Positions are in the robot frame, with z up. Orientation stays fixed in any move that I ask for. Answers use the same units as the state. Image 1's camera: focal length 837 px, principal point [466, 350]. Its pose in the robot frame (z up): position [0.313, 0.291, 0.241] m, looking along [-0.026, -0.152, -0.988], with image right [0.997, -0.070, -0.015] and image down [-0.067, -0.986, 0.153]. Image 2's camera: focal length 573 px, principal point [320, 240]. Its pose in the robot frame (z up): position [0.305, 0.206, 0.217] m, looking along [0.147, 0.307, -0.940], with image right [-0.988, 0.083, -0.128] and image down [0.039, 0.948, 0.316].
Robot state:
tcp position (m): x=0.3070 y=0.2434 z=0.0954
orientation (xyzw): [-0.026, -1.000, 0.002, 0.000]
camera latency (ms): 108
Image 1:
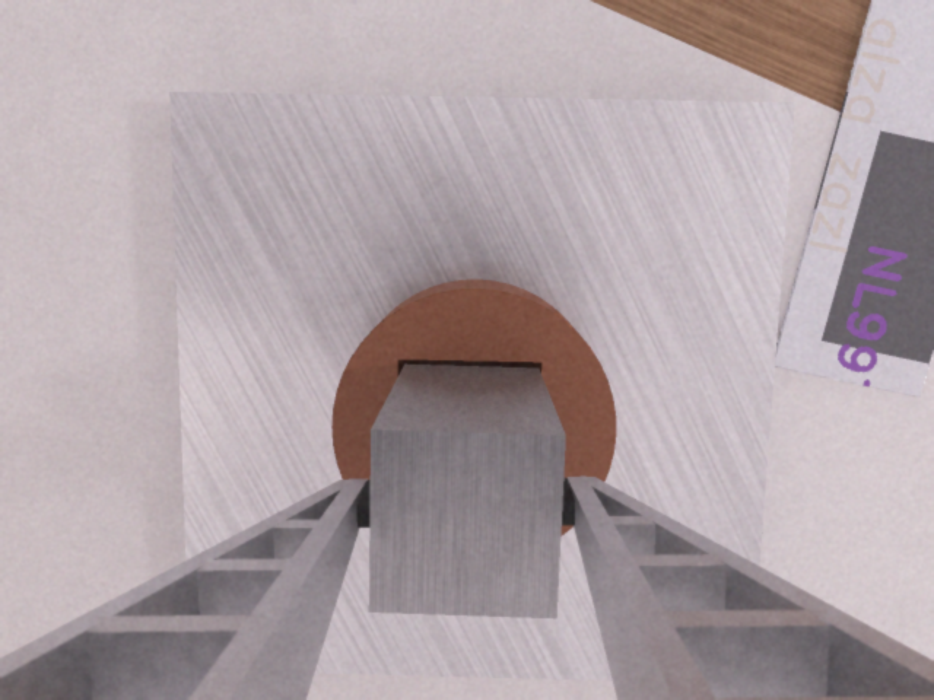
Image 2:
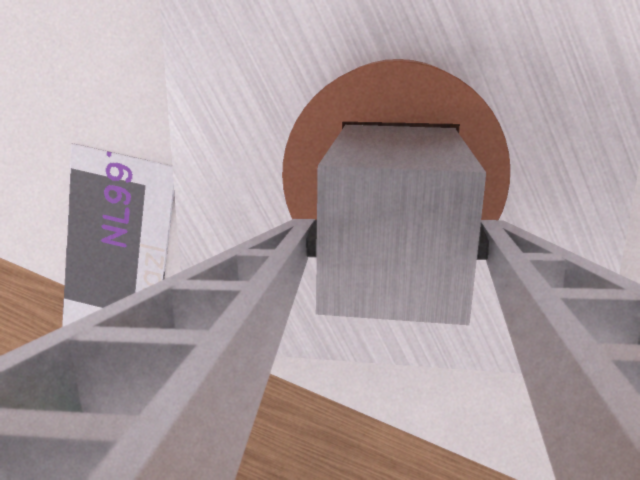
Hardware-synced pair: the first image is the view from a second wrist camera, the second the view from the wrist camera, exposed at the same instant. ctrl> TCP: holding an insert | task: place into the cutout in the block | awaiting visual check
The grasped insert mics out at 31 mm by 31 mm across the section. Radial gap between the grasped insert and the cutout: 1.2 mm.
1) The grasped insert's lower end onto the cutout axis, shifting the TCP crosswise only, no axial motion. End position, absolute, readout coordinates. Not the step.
x=0.3067 y=0.2435 z=0.0954
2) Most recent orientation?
[-0.026, -1.000, 0.002, 0.000]
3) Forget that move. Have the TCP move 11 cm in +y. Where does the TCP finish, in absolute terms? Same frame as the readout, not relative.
x=0.3070 y=0.3534 z=0.0954
